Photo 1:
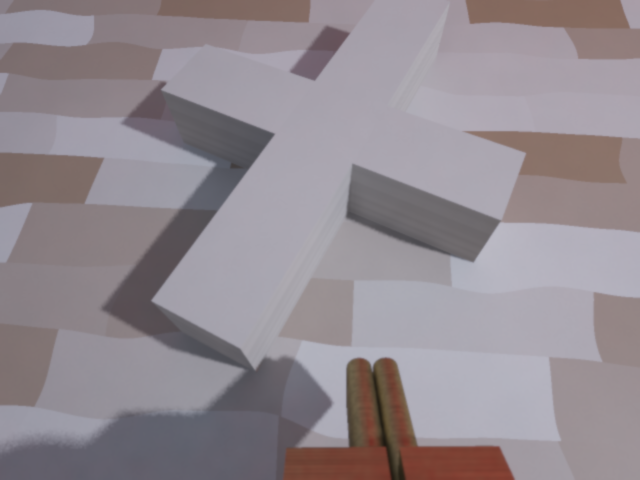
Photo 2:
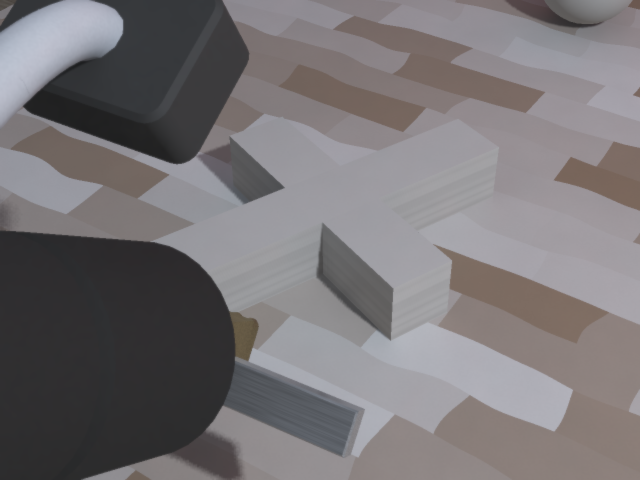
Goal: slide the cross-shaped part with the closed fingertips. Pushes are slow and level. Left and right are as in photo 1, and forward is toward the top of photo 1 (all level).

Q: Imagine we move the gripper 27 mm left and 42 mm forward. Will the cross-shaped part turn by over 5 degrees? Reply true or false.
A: true

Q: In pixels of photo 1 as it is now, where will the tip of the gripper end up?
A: [266, 230]
